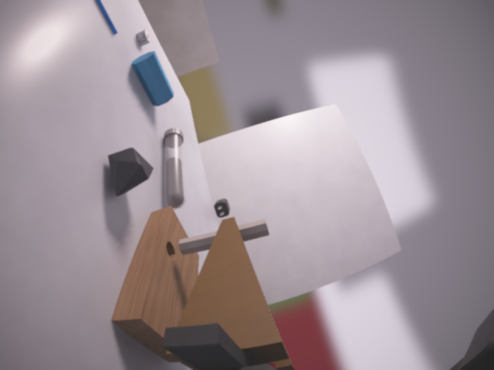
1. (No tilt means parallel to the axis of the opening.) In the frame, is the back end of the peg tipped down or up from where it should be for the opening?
down

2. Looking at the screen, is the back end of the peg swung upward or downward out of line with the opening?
downward
